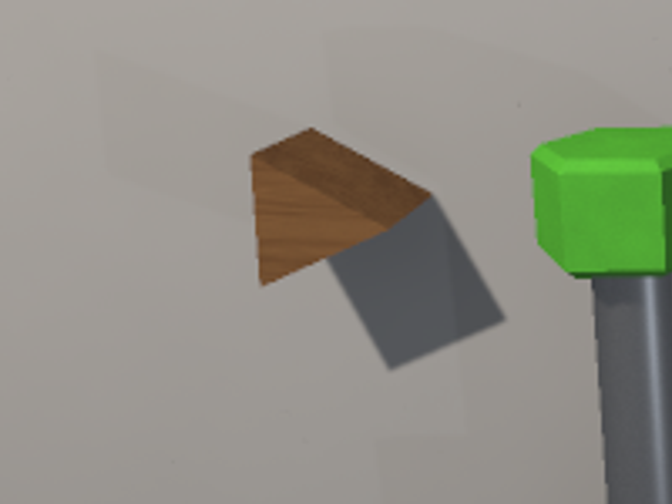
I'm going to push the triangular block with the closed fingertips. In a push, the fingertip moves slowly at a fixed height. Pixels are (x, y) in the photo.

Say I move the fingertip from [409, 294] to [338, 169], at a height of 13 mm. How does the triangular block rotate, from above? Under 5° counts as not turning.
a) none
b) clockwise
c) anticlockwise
c
